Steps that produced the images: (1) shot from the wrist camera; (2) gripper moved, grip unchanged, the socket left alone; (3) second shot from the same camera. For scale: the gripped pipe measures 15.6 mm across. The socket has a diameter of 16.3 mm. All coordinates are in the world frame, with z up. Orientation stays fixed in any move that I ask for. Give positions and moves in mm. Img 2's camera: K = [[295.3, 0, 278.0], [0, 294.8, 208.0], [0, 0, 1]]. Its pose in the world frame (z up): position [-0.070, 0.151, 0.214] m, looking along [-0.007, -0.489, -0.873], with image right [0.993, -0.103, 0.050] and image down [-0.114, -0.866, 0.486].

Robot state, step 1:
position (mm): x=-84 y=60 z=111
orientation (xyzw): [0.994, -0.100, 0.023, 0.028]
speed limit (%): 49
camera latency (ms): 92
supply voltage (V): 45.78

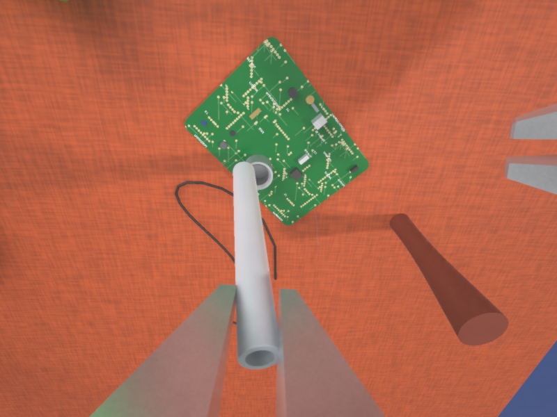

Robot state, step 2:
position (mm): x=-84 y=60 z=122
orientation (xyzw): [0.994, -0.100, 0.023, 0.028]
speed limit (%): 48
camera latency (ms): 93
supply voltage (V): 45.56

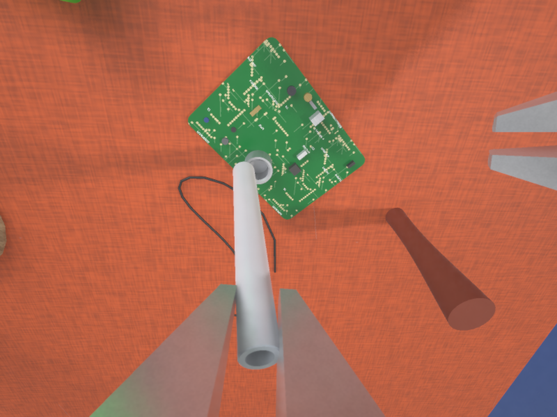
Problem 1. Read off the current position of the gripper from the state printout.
x=-84 y=60 z=122
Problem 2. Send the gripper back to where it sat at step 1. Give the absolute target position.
x=-84 y=60 z=111
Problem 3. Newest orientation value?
[0.994, -0.100, 0.023, 0.028]
